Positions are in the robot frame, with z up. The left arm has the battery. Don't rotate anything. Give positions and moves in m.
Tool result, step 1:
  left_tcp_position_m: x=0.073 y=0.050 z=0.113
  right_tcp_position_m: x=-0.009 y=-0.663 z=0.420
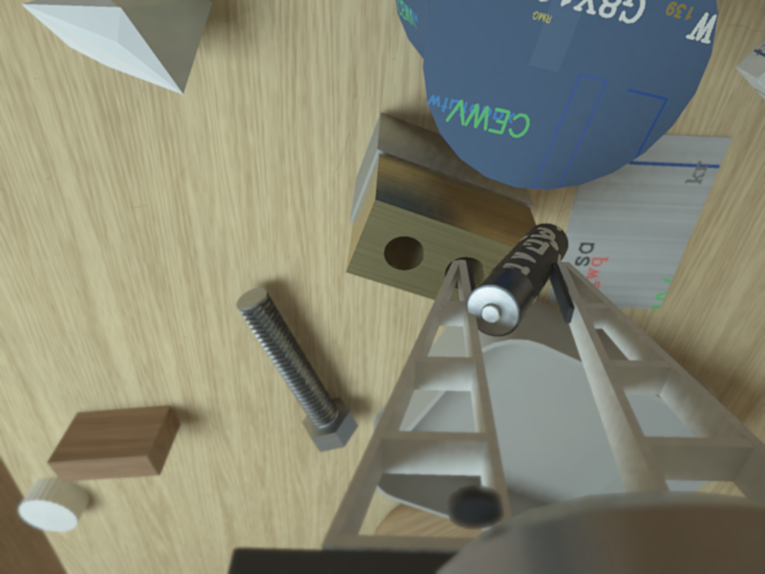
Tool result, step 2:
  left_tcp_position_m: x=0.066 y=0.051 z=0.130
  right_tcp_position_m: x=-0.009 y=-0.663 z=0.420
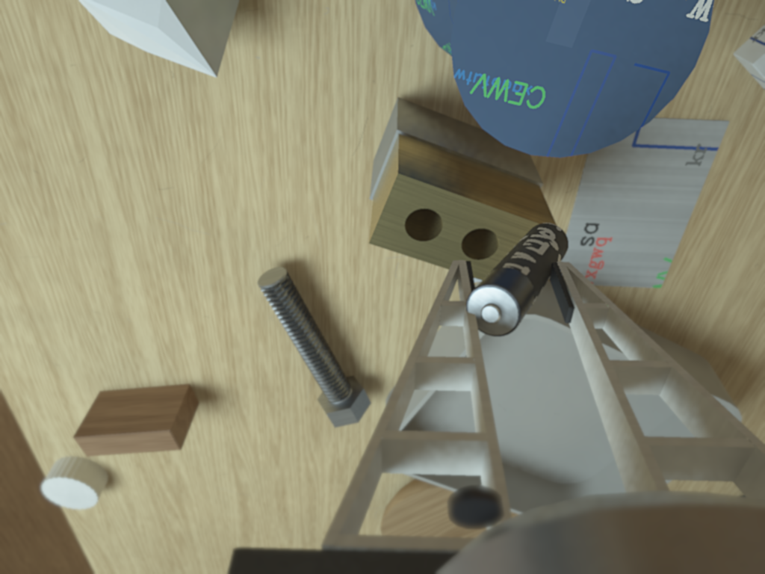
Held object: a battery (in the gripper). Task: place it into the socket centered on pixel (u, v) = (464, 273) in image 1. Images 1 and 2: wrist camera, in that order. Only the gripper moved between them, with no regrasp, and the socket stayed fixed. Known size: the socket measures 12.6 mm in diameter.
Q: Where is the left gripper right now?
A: x=0.066 y=0.051 z=0.130
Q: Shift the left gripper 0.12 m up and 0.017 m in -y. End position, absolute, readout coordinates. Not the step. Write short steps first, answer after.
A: Now at x=0.066 y=0.051 z=0.130
Move by x=0.000 y=-0.017 z=0.120
x: 0.066 + 0.000 = 0.066
y: 0.051 - 0.017 = 0.034
z: 0.130 + 0.120 = 0.250
Answer: x=0.066 y=0.034 z=0.250
